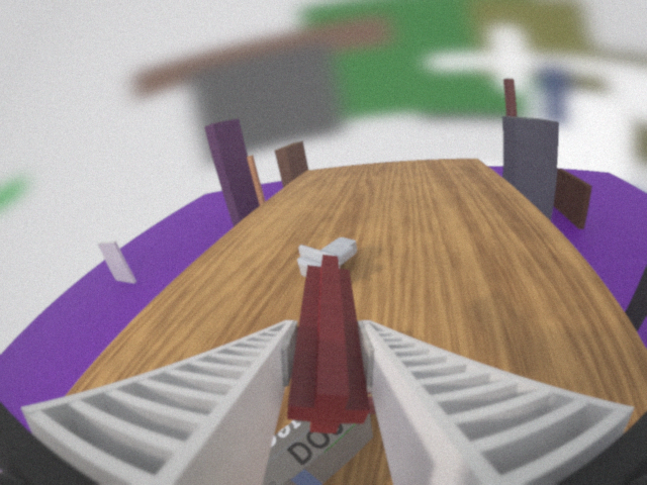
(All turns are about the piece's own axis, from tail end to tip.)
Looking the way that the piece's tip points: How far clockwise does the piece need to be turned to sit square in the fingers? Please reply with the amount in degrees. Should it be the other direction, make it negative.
-7
